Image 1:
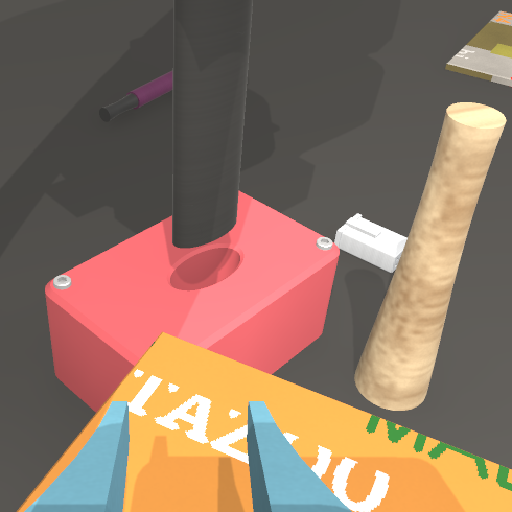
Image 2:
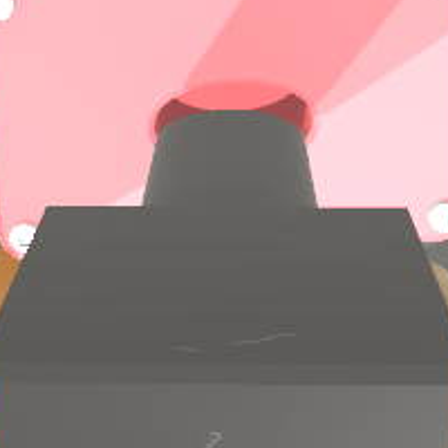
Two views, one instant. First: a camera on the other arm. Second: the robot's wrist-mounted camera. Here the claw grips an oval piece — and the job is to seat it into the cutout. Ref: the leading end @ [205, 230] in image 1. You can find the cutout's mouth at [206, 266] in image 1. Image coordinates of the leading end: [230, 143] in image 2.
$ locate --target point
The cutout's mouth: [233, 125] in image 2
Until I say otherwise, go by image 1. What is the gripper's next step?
Twist the oval piece 3° counterclockwise, as seen from its rear end. Then slide it straight in.
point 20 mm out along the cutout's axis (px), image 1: [209, 211]
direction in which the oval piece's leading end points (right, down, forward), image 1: [-0.02, 0.77, 0.64]
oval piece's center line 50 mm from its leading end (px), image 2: [228, 258]
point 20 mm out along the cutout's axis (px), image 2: [234, 161]
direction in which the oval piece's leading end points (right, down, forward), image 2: [0.01, -0.34, 0.94]
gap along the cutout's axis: 13.2 mm
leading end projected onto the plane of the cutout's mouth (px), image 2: [230, 120]
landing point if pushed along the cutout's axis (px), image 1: [203, 265]

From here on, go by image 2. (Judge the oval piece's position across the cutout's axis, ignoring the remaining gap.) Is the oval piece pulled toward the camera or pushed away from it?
pulled
